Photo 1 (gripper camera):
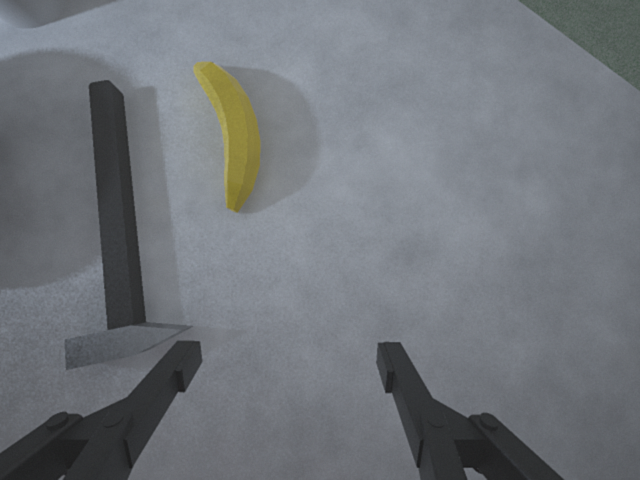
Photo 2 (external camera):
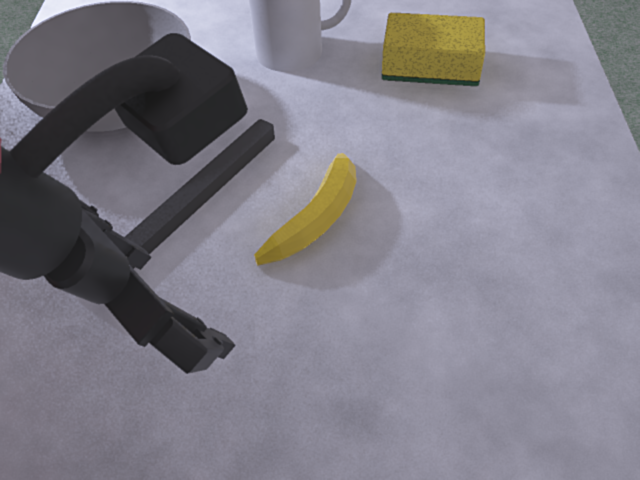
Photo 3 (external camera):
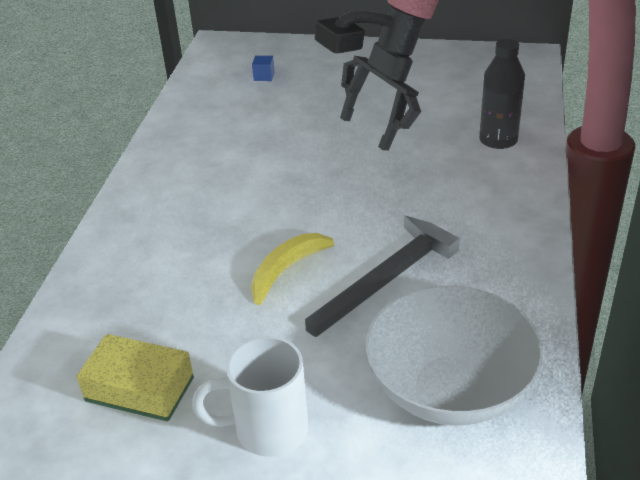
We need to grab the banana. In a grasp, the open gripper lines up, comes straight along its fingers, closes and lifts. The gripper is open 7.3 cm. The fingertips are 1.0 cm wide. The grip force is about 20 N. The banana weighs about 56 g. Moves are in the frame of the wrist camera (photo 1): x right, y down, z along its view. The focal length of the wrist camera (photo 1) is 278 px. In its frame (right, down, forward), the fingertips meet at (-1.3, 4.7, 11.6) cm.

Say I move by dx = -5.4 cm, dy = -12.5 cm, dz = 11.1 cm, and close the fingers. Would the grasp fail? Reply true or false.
false
